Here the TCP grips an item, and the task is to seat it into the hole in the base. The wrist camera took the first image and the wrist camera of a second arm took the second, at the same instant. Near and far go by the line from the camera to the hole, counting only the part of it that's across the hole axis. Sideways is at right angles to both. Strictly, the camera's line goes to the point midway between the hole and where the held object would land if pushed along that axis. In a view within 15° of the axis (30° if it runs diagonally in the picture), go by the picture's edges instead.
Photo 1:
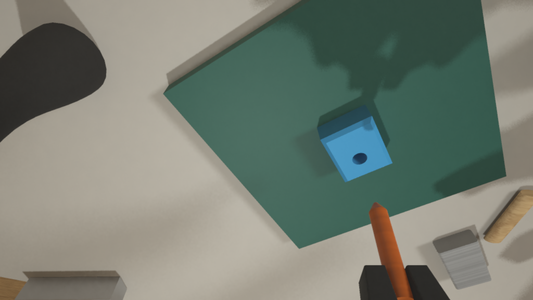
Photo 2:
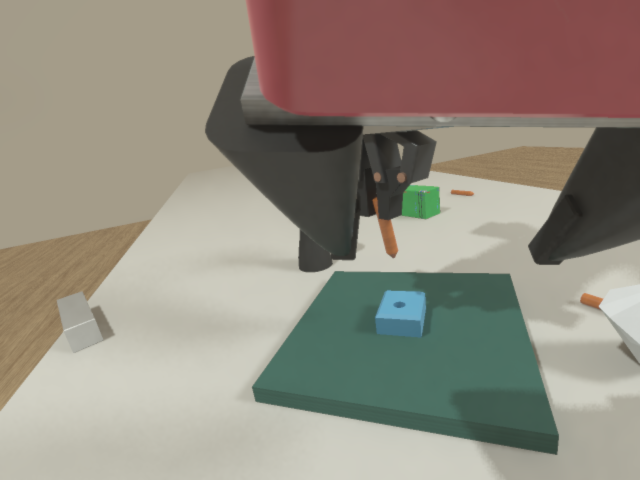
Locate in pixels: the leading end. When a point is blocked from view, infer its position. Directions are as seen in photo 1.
(375, 203)

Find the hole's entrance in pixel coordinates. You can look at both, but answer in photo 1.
(359, 158)

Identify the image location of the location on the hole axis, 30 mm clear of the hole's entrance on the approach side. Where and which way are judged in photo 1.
(378, 202)

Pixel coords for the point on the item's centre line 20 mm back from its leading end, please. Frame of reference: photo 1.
(387, 249)

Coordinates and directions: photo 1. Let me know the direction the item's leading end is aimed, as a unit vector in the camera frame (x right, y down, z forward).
[0.04, -0.71, 0.70]

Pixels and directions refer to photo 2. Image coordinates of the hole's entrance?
(399, 304)

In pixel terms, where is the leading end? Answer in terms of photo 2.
(393, 257)

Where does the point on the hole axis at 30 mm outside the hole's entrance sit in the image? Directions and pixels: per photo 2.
(395, 259)

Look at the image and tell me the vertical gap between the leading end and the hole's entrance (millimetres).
30.8

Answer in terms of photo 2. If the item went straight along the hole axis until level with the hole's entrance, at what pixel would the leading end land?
(397, 303)

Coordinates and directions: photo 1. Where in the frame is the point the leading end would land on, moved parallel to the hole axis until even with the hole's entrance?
(356, 158)

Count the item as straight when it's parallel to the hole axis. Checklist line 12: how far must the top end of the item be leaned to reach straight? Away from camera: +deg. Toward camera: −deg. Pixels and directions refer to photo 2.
6°

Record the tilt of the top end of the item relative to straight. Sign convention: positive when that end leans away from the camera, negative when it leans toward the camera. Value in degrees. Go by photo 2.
-6°

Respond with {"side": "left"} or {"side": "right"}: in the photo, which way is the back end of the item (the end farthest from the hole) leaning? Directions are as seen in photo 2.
{"side": "left"}

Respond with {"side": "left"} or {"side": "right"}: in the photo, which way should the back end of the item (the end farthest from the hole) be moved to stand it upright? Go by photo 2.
{"side": "right"}

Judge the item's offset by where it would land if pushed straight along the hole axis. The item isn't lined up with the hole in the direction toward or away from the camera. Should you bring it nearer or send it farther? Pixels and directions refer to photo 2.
Nearer

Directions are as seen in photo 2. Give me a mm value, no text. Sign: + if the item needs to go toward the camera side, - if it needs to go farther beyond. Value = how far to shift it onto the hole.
1.4

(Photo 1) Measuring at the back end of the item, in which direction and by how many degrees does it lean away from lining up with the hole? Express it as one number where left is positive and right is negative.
+6°

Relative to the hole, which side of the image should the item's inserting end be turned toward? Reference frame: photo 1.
Left
